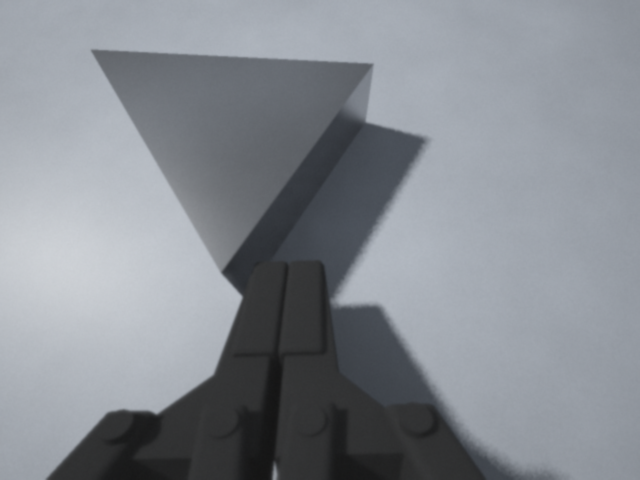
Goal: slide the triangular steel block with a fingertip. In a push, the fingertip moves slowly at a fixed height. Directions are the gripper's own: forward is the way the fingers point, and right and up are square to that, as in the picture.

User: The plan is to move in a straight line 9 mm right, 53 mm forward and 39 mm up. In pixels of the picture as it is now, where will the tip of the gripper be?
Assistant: (320, 103)

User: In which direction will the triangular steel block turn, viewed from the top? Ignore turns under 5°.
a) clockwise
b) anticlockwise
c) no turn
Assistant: b
